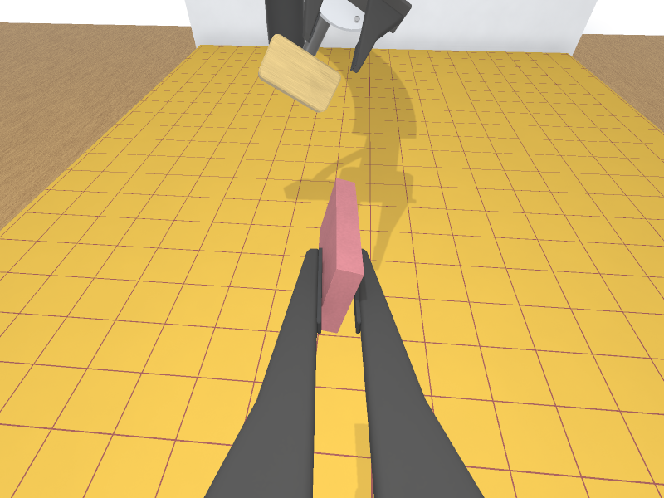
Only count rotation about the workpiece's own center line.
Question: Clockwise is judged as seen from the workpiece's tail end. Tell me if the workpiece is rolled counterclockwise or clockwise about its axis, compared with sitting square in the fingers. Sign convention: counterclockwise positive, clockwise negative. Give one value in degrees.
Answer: -15
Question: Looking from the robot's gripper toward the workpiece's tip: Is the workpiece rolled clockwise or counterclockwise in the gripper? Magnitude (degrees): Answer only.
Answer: Clockwise, 15°
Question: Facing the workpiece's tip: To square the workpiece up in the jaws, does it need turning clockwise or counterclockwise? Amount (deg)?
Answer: Clockwise, 15°
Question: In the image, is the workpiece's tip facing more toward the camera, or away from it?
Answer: Away
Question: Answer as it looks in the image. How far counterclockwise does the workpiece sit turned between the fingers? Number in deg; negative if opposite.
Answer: -15
